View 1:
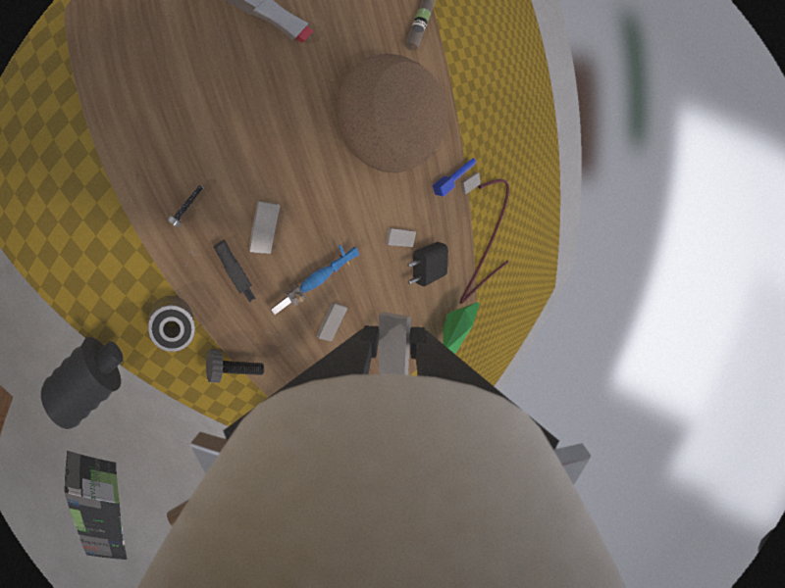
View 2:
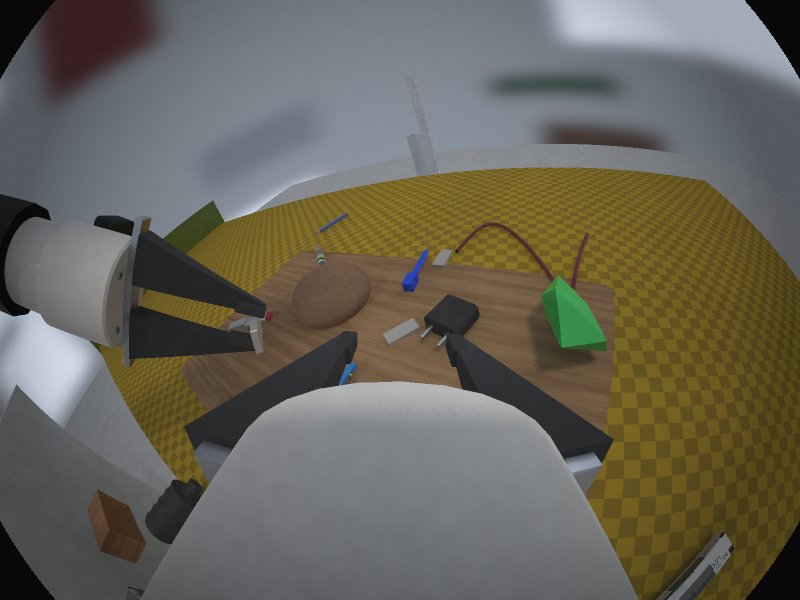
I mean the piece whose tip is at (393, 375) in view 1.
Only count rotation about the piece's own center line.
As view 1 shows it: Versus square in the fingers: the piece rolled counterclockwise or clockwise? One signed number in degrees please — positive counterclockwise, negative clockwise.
-26

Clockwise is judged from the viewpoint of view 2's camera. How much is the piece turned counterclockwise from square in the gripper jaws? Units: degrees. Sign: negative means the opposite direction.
26

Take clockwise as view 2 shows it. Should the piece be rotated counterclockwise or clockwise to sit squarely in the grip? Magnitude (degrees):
26° clockwise
